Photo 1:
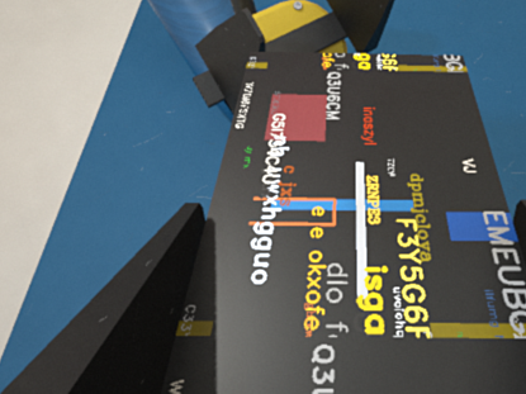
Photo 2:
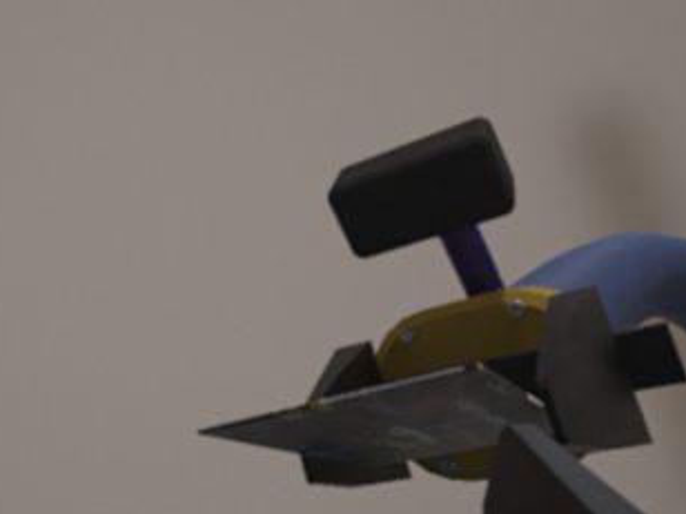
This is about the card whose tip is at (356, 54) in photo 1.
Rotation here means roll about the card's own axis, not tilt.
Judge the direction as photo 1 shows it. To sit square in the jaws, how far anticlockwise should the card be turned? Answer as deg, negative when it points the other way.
1
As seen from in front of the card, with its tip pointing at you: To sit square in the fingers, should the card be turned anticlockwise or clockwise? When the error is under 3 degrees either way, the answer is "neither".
neither
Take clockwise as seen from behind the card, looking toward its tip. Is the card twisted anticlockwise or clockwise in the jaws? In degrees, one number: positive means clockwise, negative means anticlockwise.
1
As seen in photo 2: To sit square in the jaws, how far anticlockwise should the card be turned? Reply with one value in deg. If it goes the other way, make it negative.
-1
